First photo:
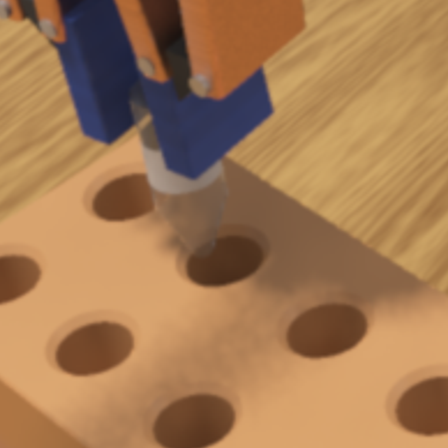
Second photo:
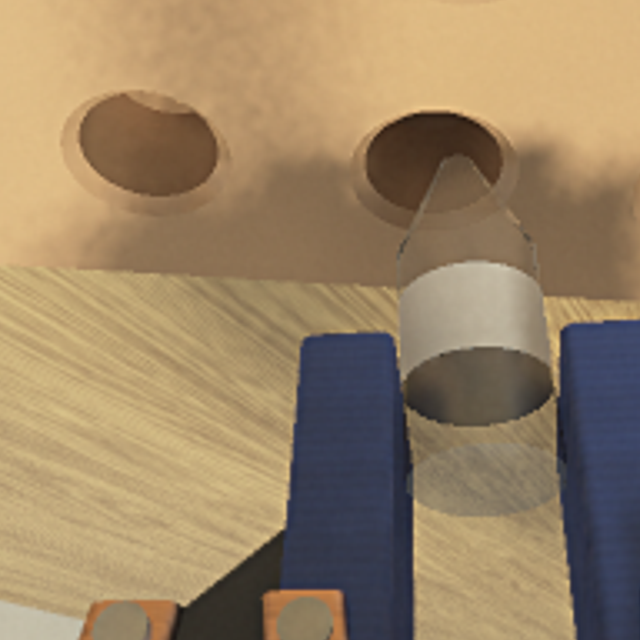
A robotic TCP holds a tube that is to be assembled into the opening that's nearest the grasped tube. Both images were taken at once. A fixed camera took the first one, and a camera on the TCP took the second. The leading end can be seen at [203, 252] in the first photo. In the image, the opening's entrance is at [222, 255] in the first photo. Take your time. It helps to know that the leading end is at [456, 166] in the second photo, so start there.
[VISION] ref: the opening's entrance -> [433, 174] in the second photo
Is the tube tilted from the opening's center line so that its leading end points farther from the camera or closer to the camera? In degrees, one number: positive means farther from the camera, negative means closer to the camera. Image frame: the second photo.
-5

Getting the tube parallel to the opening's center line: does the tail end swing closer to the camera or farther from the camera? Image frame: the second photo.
closer

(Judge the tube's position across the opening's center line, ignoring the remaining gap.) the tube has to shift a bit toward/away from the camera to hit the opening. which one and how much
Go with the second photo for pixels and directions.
away, 2.8 mm

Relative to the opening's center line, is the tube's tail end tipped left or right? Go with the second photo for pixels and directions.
right

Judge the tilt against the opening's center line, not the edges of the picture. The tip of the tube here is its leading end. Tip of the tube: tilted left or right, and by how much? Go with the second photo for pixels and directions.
Left by 2°

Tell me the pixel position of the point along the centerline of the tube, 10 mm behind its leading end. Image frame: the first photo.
[195, 215]

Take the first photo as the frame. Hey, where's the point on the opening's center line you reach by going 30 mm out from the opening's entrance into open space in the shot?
[193, 151]

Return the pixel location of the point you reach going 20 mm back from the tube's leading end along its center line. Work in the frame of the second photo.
[469, 294]

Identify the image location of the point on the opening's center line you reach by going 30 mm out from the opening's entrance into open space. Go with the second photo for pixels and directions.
[438, 359]

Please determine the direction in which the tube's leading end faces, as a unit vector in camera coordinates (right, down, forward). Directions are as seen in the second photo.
[-0.02, -0.76, 0.65]

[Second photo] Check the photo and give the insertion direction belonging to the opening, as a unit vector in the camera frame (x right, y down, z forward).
[0.03, -0.71, 0.71]

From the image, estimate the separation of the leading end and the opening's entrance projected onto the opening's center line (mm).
1.7

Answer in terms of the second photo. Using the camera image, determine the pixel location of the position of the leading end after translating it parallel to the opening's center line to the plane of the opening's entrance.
[456, 157]

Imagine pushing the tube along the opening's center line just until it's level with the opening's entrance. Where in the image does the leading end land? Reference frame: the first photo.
[204, 258]
